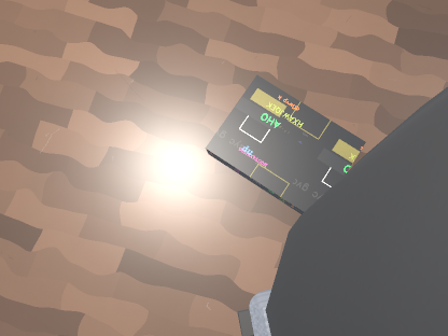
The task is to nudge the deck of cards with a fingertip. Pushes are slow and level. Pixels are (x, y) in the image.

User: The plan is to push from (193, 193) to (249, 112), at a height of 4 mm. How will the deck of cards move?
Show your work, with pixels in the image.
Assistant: In the image, it goes mostly up.
The center of mass is at (285, 148).
The push's line passes left of the center of mass.
Pushing up, left of the center of mass, turns it clockwise.
Answer: It slides, and turns clockwise by about 40° (seen from above).
